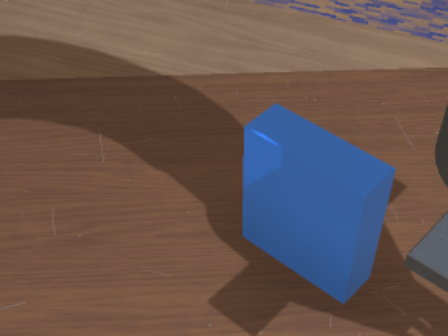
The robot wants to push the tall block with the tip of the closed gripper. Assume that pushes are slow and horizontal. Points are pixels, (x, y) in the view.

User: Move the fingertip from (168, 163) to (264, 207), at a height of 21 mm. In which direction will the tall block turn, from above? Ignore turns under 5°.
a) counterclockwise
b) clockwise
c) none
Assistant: c
